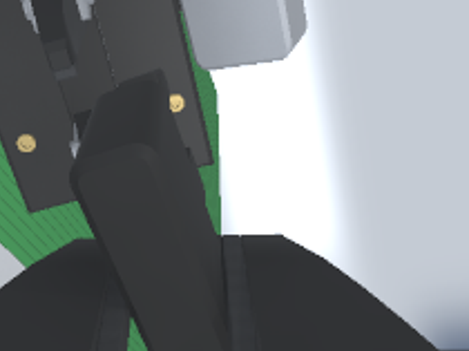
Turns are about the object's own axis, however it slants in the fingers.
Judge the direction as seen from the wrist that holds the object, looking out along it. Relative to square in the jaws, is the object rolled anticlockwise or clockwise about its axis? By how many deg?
Anticlockwise, 17 deg

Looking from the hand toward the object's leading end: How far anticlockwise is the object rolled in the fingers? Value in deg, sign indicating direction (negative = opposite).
17

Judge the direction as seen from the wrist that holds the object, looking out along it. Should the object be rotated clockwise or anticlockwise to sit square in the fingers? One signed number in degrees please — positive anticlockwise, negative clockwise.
-17
